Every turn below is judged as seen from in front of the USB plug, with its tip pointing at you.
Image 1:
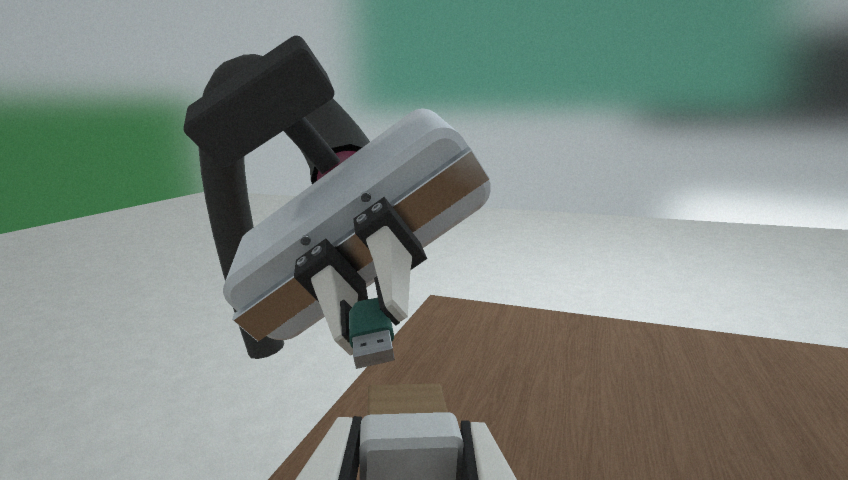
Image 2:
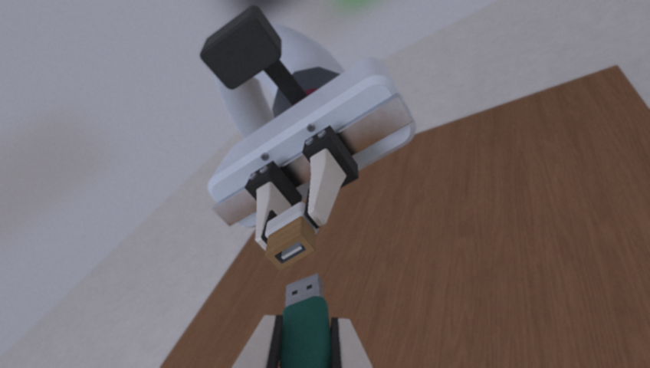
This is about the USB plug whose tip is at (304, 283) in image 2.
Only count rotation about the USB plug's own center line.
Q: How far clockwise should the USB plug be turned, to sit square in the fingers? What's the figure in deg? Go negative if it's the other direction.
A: -26
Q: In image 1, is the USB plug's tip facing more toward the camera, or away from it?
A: Toward
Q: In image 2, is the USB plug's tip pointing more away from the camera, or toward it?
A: Away
